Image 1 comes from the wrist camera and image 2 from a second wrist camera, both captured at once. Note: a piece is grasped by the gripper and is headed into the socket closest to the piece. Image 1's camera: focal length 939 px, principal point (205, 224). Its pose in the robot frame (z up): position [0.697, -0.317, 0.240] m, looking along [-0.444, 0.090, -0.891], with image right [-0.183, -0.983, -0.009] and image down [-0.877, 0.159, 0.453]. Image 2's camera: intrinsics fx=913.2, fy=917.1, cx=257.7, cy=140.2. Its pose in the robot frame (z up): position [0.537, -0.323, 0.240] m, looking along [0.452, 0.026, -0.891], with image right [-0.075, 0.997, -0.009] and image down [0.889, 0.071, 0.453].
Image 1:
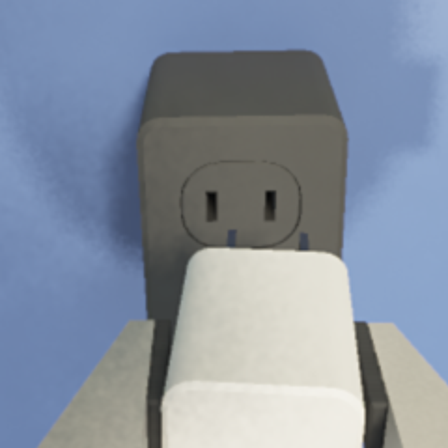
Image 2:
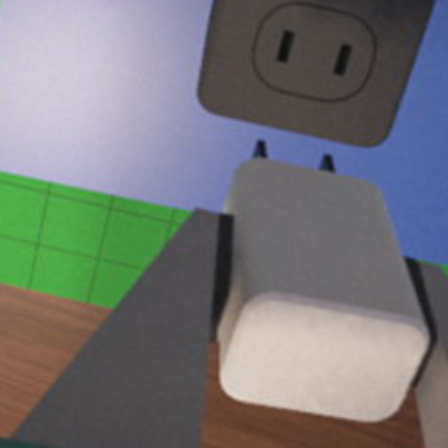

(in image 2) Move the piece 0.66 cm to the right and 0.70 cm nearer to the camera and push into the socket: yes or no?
No. Swing the piece's back end 3.5 degrees to the left, pivoting on its tip. Then make that move, and push it straight in.
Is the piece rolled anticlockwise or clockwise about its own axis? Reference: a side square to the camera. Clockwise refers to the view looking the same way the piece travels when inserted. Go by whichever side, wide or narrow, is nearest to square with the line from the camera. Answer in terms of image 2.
clockwise
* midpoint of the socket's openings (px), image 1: (240, 206)
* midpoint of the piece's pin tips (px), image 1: (267, 245)
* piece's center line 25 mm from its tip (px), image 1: (264, 321)
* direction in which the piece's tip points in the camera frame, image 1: [0.07, -0.45, 0.89]
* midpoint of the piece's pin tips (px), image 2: (289, 160)
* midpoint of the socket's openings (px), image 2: (314, 53)
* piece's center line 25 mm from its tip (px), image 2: (303, 236)
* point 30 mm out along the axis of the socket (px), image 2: (321, 113)
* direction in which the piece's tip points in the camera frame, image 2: [-0.05, -0.47, 0.88]
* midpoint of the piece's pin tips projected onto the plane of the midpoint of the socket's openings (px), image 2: (286, 85)
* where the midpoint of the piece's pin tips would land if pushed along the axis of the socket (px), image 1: (259, 169)
